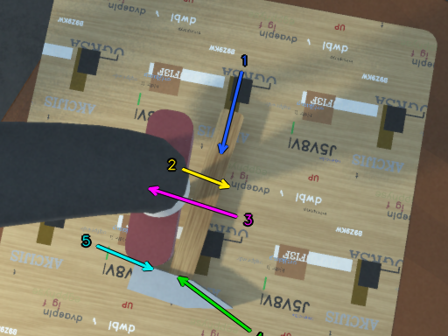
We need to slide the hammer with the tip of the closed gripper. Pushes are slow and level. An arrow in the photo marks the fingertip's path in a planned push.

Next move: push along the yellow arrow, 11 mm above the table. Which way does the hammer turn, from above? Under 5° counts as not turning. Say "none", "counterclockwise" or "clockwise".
clockwise
